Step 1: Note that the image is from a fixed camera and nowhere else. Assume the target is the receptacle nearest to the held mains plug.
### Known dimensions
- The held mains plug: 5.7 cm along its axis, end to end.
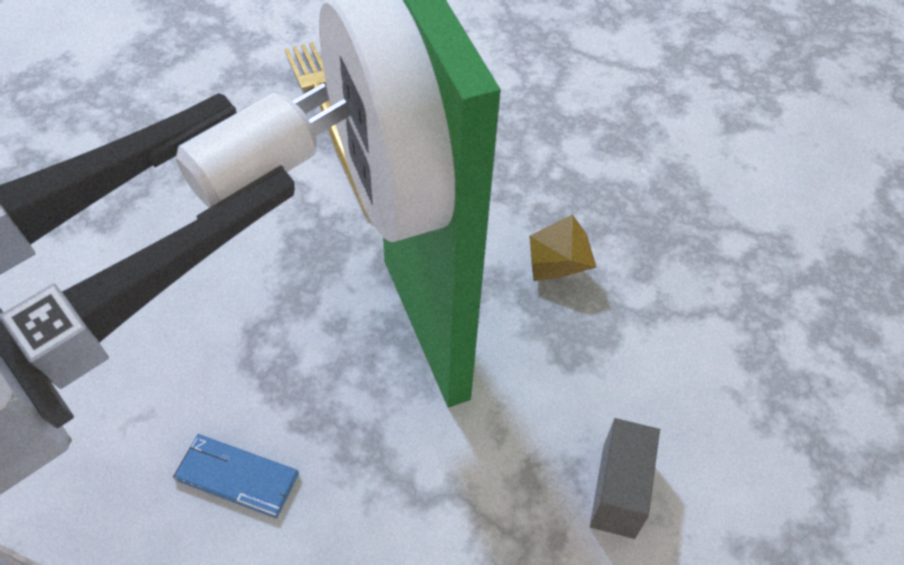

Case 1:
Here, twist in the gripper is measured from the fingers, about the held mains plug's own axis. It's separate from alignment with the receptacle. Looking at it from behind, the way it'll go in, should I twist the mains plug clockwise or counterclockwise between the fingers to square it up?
clockwise
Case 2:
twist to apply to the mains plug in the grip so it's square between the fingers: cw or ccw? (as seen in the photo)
cw
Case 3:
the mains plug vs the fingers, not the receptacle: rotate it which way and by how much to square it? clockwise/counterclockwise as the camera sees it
clockwise, 23°
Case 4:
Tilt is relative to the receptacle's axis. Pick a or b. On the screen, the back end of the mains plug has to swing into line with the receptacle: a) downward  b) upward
b
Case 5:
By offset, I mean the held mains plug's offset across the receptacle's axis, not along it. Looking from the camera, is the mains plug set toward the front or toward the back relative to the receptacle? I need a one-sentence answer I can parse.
It is set toward the back.
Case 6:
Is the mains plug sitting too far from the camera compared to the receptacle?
Yes
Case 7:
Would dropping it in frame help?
Yes
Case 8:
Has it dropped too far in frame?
No
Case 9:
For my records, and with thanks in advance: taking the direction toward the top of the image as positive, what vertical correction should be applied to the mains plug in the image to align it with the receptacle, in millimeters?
-3.1 mm
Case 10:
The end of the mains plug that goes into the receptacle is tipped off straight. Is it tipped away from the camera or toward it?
away
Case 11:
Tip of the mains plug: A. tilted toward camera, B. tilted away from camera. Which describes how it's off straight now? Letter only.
B
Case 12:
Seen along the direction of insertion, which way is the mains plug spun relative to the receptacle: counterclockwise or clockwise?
It's spun counterclockwise.
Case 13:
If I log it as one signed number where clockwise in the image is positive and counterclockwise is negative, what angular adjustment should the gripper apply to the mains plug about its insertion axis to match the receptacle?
8°
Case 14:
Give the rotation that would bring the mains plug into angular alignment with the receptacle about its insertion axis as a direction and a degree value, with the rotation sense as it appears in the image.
clockwise 8 deg
